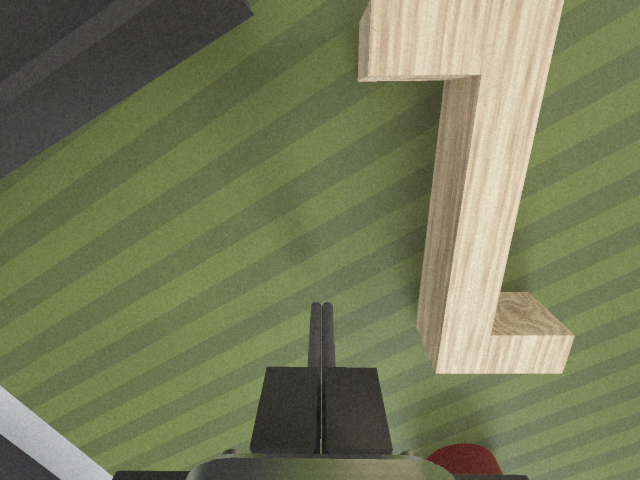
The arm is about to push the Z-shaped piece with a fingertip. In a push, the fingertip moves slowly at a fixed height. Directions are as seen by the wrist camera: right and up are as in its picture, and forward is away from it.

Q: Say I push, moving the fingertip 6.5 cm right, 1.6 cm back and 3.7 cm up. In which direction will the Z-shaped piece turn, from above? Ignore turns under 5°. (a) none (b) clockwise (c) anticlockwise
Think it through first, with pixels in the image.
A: The push goes from (321, 316) to (498, 226).
In the image, it goes mostly right.
The center of mass is at (467, 210).
The push's line passes below the center of mass.
Pushing right, below the center of mass, turns it counterclockwise.
Answer: c

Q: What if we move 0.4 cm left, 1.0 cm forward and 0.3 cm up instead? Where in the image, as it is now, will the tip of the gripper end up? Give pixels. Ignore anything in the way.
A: (313, 304)

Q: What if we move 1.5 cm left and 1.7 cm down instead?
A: (285, 356)
